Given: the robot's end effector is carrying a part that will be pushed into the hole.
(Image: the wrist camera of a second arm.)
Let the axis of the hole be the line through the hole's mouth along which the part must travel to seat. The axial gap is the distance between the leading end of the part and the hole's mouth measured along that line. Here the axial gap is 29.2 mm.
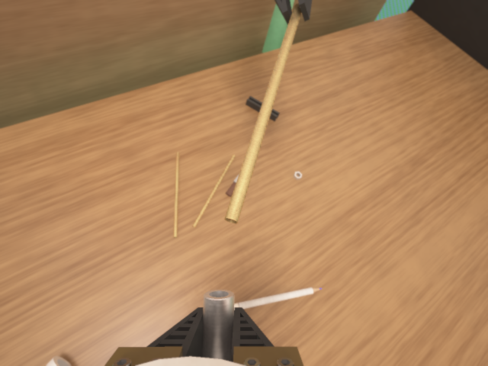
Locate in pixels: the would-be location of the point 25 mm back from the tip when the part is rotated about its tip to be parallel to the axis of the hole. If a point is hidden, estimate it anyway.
(231,161)
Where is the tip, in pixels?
(231,220)
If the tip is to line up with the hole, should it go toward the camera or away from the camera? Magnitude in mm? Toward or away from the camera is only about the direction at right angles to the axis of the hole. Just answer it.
1.1 mm away
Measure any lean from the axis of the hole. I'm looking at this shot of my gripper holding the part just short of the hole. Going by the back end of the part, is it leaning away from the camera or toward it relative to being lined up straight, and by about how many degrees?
Away from the camera, 18°
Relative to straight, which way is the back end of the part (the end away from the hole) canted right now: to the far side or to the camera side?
Far side
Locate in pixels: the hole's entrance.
(219,294)
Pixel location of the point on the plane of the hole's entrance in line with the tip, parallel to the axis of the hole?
(230,294)
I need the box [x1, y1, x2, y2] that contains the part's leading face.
[224, 218, 237, 223]
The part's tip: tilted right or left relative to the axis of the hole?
left
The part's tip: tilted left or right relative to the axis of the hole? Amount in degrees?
17° left
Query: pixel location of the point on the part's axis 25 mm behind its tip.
(247,169)
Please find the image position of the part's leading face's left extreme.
(224,218)
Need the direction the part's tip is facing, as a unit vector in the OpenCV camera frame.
[-0.27, 0.87, -0.41]
